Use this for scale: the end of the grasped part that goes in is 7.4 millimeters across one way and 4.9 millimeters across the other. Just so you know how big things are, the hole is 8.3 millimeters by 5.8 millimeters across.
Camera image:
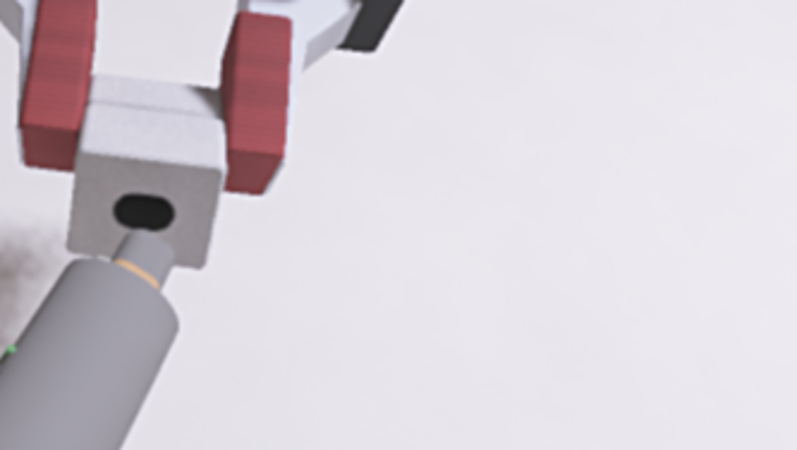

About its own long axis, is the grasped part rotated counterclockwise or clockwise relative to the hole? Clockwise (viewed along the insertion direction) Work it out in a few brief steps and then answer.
Across its leading end, its midline runs from x=126, y=234 to x=173, y=265
Matched to the hole, that would run from x=123, y=242 to x=177, y=257
So it's rolled about 21° clockwise
Answer: clockwise

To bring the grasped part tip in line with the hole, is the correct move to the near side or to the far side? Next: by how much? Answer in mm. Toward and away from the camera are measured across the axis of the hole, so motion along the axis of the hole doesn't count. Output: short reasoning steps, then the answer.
Leading end at x=150, y=250, hole at x=143, y=212
Gap along the axis ≈ 9.8 mm
Pushed straight in, it lands at x=153, y=207
Its miss has a component of 5.3 px to the near side
Scale that way ≈ 6.17 px/mm
Offset = 5.3 / 6.17 = 0.9 mm
Answer: far side, 0.9 mm

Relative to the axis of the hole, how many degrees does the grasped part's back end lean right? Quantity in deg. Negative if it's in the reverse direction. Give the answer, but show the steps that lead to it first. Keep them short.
Leading end at x=150, y=250
30 mm back along its center line: x=66, y=397
If it were straight, that would be at x=136, y=412
The difference has a component of 71.2 px left
At about 9.36 px/mm, that's 71.2 / 9.36 = 7.6 mm
Its back end leans asin(7.6 / 30) = 15° that way, so its leading end points right
Answer: -15

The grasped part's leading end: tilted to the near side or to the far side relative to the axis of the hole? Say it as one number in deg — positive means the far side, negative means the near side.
1

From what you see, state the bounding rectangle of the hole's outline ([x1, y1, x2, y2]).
[113, 193, 174, 231]

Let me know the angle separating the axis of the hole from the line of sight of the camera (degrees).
34°
